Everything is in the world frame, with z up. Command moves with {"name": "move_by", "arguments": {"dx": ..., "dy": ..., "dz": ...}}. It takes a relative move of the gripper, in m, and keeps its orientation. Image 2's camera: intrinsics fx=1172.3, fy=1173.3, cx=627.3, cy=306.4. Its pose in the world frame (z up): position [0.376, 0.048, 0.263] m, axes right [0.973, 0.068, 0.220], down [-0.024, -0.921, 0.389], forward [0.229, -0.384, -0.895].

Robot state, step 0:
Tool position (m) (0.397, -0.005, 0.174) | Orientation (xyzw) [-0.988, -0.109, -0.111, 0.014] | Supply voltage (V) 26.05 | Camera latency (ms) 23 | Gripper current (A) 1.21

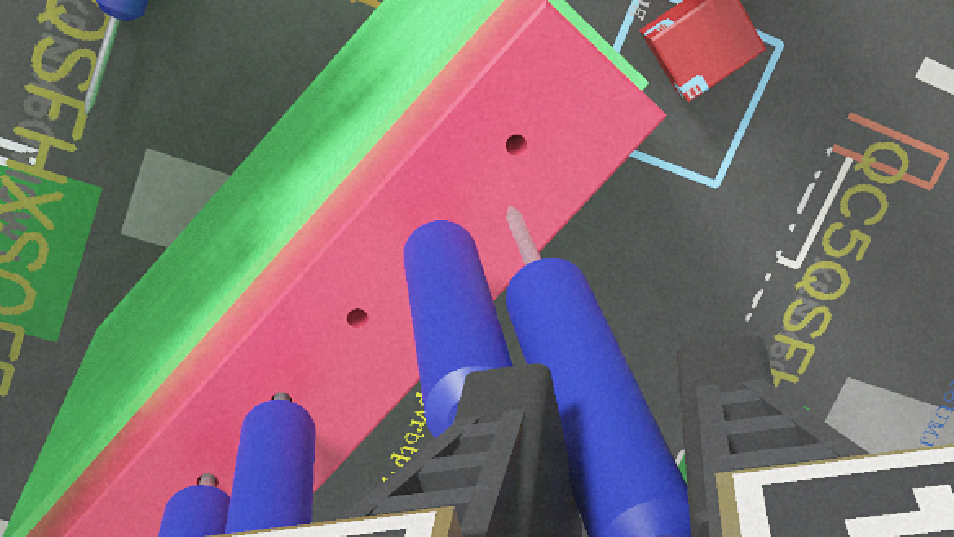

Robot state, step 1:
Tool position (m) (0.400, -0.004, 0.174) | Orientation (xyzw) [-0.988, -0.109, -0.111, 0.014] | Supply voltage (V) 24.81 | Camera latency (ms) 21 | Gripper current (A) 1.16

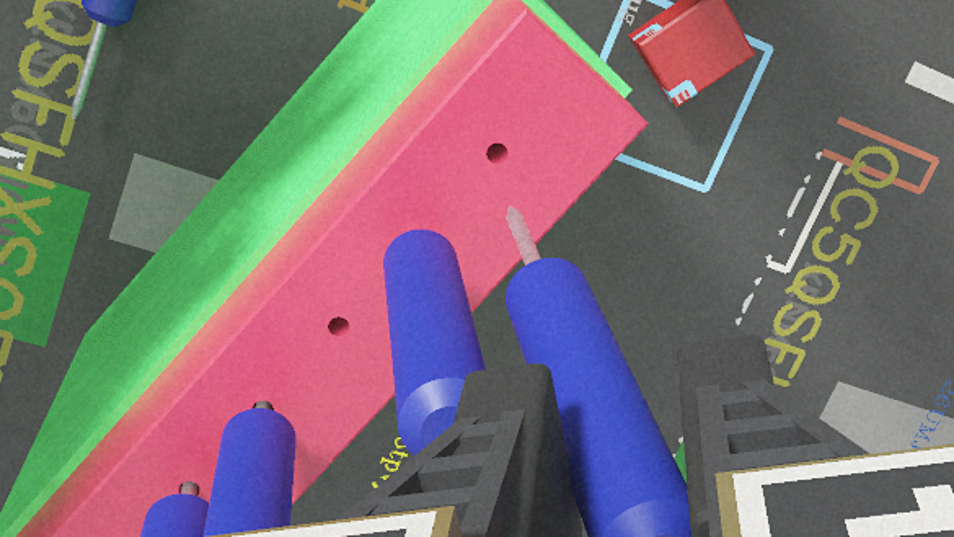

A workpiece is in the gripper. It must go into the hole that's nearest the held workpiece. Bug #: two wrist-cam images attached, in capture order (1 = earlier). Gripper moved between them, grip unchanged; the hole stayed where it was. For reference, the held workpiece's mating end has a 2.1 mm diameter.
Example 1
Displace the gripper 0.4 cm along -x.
{"name": "move_by", "arguments": {"dx": -0.004, "dy": 0.000, "dz": 0.000}}

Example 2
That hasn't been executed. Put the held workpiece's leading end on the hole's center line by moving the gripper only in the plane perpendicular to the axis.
{"name": "move_by", "arguments": {"dx": -0.001, "dy": 0.005, "dz": 0.000}}

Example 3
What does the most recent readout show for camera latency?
21 ms
